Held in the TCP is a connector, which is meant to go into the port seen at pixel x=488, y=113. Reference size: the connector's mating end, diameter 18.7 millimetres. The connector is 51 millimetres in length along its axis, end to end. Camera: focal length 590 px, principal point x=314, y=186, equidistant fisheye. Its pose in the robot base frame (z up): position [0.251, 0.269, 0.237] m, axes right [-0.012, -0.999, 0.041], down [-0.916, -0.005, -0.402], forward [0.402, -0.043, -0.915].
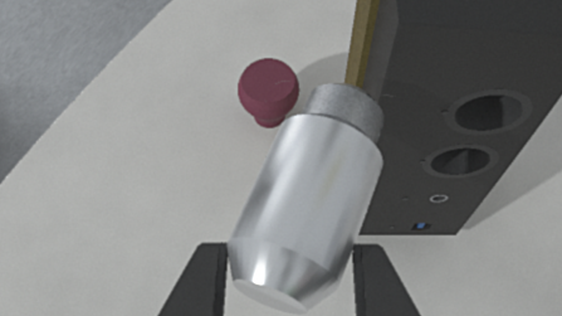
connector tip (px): x=349, y=101
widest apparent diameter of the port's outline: 69 px
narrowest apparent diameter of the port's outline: 35 px
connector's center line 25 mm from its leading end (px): x=313, y=190
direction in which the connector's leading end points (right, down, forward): [0.34, -0.84, 0.43]
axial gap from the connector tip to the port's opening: 5.6 mm
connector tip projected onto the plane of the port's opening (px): x=349, y=81
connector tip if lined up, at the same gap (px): x=491, y=131
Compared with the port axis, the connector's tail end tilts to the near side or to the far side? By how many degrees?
8° to the near side
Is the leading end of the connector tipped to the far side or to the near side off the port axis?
far side
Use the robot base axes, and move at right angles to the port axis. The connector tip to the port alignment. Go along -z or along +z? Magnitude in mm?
12.8 mm -z
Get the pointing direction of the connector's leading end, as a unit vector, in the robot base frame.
[0.93, -0.36, -0.04]
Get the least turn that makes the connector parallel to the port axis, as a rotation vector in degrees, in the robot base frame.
[0, -2, 21]
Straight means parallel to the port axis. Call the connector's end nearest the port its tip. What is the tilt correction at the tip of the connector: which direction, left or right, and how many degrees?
Left, 19°
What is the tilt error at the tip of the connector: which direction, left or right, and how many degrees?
Right, 19°
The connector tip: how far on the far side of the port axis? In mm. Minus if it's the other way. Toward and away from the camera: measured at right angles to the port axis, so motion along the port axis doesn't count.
-22.6
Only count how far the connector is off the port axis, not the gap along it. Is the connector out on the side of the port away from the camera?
No
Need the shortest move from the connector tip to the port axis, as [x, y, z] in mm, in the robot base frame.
[-0.2, -39.2, -12.8]
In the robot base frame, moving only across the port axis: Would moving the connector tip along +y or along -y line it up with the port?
-y
